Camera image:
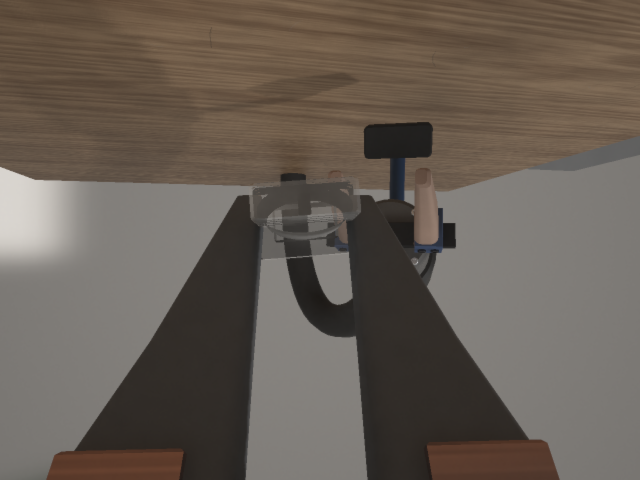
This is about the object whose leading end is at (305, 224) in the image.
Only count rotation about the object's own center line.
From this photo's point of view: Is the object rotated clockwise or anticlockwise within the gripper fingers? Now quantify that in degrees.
anticlockwise, 4°

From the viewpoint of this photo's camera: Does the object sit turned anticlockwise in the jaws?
yes

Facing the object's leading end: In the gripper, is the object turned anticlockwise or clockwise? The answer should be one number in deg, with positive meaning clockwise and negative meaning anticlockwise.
4
